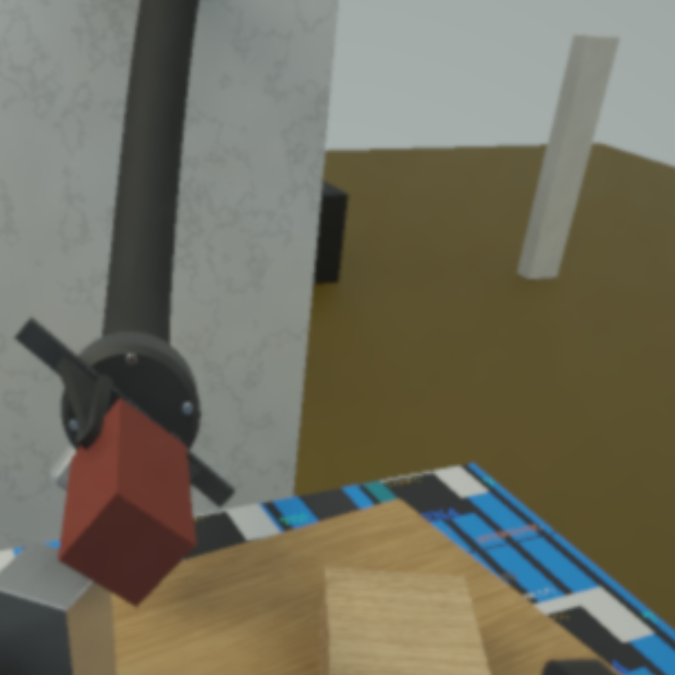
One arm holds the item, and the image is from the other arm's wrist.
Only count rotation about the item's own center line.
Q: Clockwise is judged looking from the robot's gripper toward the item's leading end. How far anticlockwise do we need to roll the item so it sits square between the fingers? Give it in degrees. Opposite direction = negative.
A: 2.5

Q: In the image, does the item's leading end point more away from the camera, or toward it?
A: toward
